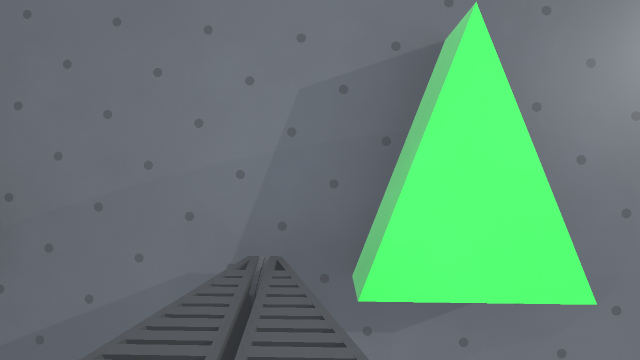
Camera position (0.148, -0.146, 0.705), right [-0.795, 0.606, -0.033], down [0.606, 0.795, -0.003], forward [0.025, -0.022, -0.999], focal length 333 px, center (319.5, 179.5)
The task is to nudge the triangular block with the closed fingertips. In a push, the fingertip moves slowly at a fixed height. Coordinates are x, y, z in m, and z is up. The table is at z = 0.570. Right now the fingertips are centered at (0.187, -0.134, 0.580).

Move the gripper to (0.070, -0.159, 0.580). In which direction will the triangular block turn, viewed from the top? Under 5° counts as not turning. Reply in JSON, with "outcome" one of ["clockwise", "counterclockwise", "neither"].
{"outcome": "clockwise"}

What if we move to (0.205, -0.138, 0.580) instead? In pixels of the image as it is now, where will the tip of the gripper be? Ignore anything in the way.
(223, 289)

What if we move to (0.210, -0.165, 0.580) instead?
(171, 239)
